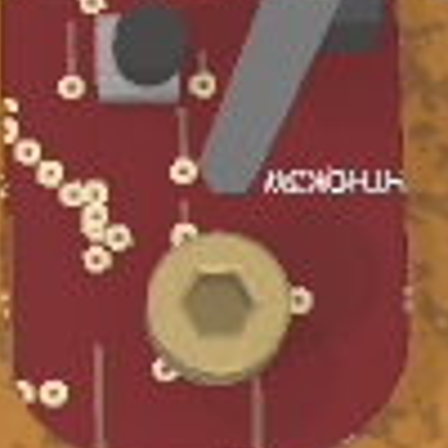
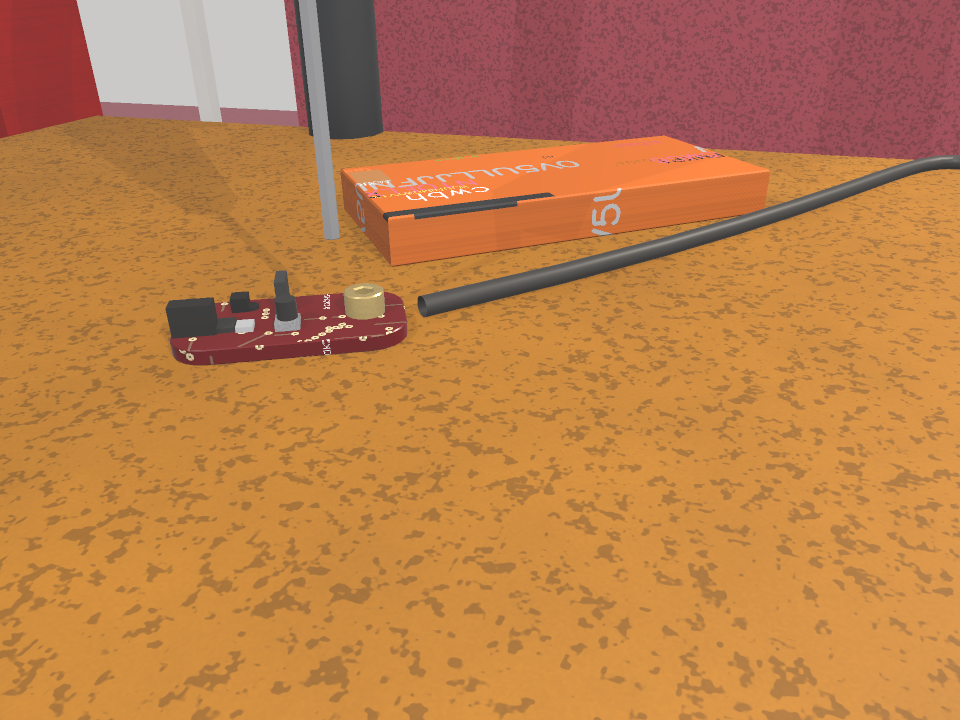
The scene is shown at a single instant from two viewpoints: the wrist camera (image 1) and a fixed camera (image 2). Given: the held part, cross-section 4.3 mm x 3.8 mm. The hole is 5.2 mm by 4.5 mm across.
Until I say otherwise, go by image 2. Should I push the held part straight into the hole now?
No. Tilt the held part's tail end 3° toward the camera, pivoting on its tip. Shift the held part 7 mm right. Then slide it straight in.
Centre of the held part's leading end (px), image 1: (228, 167)
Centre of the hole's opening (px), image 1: (219, 301)
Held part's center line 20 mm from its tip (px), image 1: (260, 93)
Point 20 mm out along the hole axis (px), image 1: (234, 246)
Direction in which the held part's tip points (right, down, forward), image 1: [-0.05, 0.21, 0.98]
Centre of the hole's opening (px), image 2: (363, 290)
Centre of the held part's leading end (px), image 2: (332, 238)
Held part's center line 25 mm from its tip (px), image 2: (321, 138)
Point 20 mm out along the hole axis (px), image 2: (356, 217)
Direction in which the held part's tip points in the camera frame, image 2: [0.02, 0.91, 0.42]
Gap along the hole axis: 15 mm
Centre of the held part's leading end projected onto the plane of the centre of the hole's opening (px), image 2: (338, 291)
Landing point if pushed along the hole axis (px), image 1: (218, 212)
